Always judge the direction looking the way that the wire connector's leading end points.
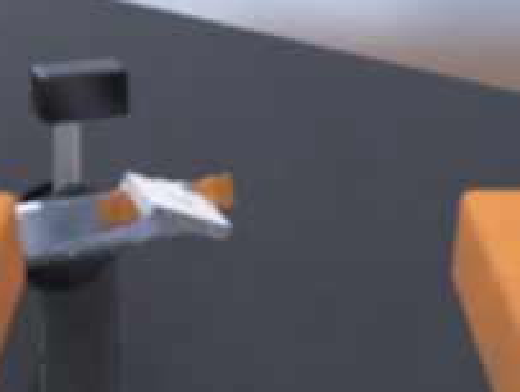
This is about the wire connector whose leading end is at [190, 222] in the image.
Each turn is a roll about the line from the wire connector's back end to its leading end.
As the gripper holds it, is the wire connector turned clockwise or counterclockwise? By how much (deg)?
26° counterclockwise
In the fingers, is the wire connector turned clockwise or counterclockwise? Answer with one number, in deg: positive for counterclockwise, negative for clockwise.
26
